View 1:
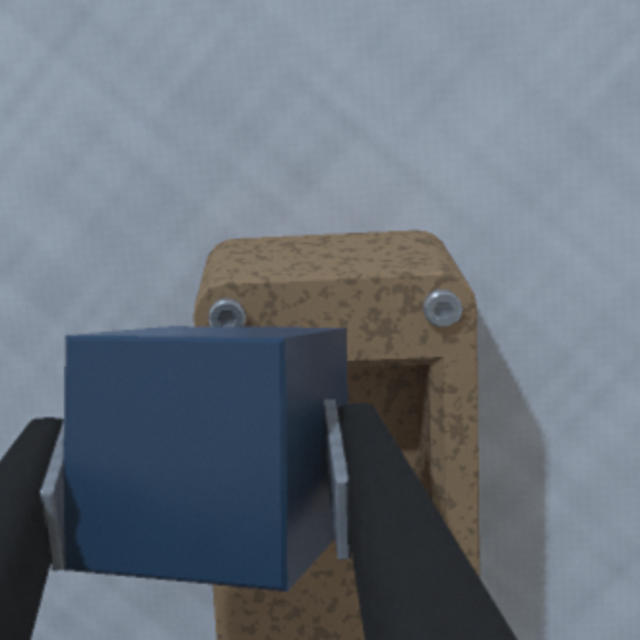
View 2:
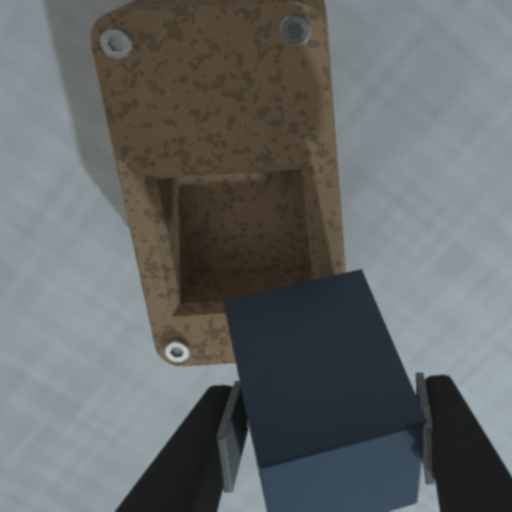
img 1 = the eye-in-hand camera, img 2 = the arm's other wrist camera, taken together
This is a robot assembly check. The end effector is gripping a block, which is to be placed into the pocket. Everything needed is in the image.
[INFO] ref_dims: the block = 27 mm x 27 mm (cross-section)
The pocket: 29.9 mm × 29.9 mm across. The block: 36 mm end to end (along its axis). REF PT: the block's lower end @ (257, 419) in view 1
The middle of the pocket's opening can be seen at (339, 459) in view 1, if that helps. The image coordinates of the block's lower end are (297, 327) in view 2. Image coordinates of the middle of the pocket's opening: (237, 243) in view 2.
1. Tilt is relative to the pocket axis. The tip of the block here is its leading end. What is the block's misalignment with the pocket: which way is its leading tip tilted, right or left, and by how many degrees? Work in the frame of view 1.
Right, 14 degrees
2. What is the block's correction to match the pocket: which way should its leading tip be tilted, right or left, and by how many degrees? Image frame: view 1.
Left, 14 degrees
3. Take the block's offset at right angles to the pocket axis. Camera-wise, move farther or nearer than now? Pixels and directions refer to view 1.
Farther
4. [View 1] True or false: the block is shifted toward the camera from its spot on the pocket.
True
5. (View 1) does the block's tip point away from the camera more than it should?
yes
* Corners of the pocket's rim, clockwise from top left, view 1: (241, 376), (431, 369), (434, 541), (251, 546)
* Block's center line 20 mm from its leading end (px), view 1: (213, 438)
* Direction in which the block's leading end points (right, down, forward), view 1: [0.32, 0.10, 0.94]
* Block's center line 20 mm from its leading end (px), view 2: (322, 409)
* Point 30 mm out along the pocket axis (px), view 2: (215, 318)
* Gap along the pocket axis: 13.2 mm
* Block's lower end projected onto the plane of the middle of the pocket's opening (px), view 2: (300, 294)
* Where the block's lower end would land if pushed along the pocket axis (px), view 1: (259, 384)
